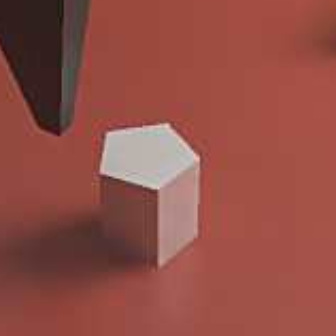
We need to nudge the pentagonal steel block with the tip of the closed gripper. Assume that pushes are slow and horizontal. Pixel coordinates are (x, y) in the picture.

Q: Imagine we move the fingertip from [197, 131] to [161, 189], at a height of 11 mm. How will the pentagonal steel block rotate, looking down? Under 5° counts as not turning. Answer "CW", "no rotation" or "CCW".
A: no rotation
